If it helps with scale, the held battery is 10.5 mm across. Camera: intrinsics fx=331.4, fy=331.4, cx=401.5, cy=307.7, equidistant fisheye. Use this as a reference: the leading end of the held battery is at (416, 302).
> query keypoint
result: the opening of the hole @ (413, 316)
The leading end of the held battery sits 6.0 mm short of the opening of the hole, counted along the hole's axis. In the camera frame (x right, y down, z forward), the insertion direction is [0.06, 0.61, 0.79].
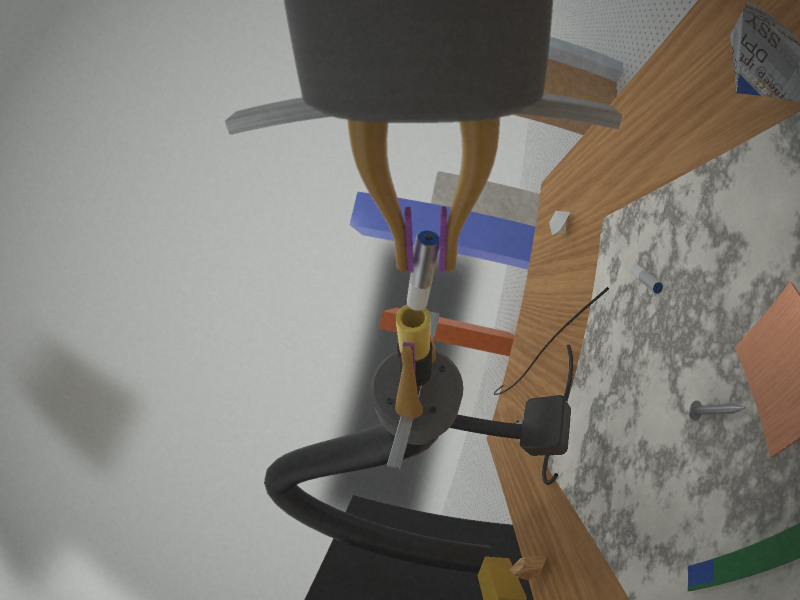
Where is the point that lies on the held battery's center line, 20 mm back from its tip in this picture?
(421, 276)

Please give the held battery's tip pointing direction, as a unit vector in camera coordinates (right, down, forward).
[-0.08, 0.60, 0.79]

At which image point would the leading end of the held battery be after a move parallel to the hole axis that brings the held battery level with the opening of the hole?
(417, 309)

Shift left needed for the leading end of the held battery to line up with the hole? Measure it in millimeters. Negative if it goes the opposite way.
2.3

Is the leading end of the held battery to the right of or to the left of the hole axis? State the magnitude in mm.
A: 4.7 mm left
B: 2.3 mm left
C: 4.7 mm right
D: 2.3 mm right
D

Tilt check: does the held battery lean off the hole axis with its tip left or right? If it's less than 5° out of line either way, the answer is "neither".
Left

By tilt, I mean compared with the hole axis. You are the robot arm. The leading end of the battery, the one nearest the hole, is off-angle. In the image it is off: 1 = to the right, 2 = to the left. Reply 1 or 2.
2

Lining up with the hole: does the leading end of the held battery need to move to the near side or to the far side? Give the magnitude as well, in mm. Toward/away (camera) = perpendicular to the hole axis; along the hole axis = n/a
Near side, 4.5 mm

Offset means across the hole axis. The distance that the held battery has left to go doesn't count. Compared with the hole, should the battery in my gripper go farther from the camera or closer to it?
It should go closer to the camera.

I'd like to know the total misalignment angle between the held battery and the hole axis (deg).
8°
